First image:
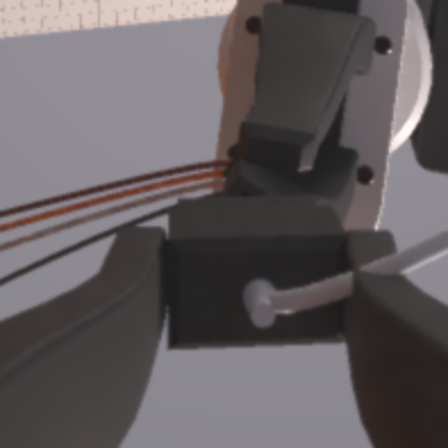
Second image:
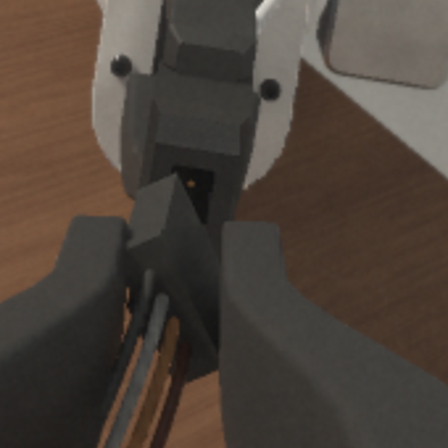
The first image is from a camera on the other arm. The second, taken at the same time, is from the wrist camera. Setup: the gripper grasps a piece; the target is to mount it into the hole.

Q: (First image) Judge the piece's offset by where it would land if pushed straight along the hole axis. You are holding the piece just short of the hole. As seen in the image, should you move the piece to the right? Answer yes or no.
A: No

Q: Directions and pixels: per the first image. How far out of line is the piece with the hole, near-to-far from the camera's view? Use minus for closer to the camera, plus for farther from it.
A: +1.7 mm

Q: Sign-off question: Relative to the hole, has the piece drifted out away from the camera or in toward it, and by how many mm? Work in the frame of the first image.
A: Out away from the camera, 1.7 mm

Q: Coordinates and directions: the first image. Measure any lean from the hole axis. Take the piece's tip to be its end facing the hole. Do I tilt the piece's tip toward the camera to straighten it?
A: No.

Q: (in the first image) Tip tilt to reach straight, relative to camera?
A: 4° away from the camera.

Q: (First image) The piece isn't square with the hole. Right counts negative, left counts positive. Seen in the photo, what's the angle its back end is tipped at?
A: -5°

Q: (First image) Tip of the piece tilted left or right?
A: Left

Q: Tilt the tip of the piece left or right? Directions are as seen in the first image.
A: Right
